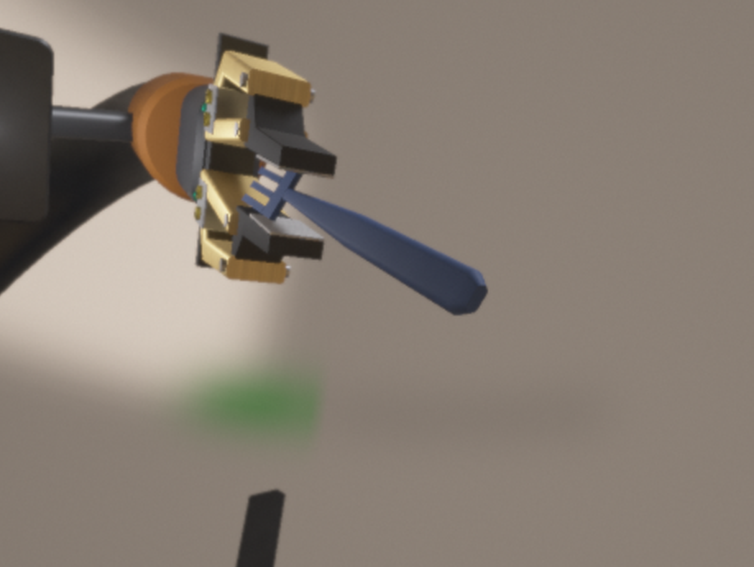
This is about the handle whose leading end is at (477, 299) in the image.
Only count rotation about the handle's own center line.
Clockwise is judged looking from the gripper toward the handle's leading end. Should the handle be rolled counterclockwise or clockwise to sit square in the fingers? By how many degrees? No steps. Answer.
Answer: Clockwise, 24°
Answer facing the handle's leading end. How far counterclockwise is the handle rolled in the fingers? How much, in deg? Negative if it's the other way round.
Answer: -24
